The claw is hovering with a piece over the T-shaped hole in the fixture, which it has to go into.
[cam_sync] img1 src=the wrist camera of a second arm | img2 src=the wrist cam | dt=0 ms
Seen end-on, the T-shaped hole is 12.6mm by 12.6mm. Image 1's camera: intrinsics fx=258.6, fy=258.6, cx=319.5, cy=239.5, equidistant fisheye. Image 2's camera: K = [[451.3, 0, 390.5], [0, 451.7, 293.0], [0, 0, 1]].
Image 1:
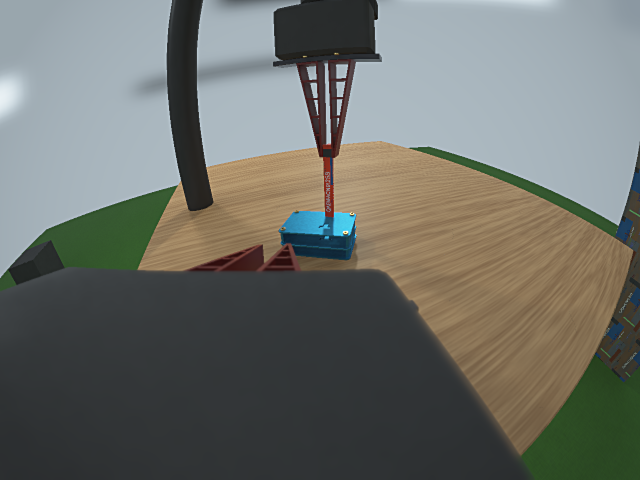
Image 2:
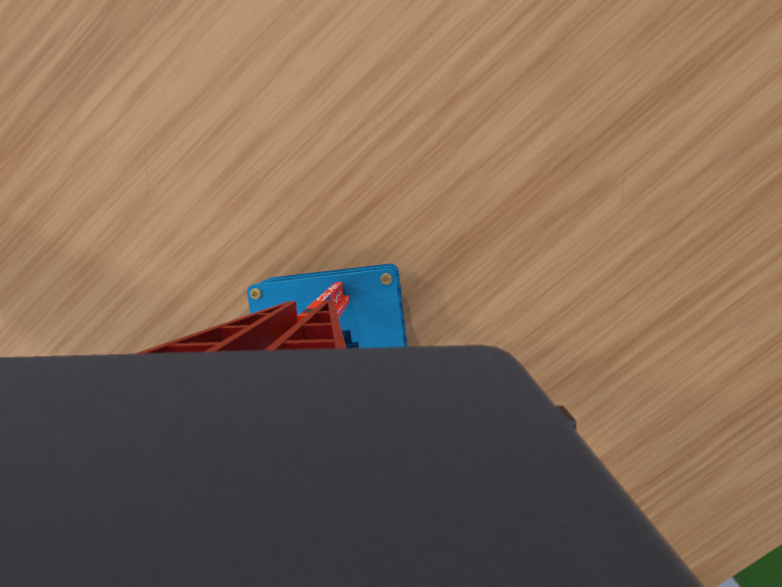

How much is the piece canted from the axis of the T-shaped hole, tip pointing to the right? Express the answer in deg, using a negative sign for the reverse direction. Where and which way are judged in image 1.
-2
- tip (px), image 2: (339, 292)
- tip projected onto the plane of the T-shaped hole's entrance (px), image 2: (339, 292)
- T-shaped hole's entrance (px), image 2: (346, 341)
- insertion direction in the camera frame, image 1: [0.06, 0.86, 0.50]
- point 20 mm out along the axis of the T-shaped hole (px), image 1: (324, 210)
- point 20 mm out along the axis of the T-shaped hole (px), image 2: (340, 351)
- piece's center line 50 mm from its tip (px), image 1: (329, 177)
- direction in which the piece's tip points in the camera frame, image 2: [0.03, -0.16, 0.99]
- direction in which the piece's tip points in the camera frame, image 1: [0.04, 0.86, 0.51]
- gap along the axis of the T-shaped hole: 0 mm
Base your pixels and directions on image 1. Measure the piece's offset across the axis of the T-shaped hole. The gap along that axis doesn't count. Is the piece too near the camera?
No
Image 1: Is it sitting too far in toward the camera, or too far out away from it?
Too far out away from it
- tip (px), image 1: (330, 215)
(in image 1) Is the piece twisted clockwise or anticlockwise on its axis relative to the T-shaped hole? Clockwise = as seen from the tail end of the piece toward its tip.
clockwise
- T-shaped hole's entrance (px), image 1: (325, 225)
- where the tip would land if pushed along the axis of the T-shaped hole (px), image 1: (330, 215)
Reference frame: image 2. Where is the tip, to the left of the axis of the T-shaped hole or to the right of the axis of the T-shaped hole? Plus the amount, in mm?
left, 4 mm
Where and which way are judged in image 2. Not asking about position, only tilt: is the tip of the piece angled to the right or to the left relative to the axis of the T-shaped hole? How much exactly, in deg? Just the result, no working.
left, 2 deg
